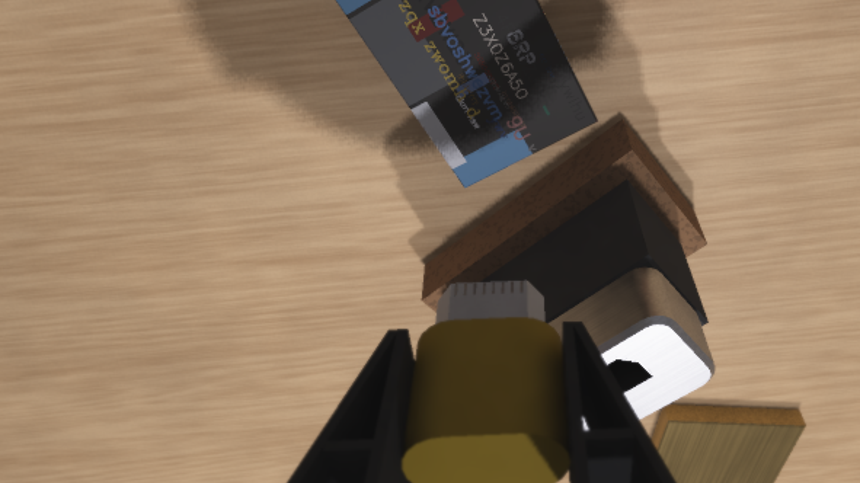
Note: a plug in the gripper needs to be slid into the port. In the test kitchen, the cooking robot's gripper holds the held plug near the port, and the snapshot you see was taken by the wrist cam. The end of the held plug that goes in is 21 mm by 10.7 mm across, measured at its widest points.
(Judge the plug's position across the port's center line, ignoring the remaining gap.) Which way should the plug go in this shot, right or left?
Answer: It should go right.
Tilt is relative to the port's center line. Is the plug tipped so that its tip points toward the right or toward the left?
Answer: Its tip points toward the right.
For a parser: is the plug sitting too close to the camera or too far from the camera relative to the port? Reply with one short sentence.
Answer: It is too close to the camera.
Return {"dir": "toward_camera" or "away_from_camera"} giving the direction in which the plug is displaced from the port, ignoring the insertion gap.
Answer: {"dir": "toward_camera"}
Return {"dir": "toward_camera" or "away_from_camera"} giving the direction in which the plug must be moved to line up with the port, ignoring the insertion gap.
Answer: {"dir": "away_from_camera"}
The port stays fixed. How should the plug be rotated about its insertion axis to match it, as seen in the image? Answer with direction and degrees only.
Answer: counterclockwise 37 degrees
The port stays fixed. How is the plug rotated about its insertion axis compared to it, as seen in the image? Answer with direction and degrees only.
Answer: clockwise 37 degrees
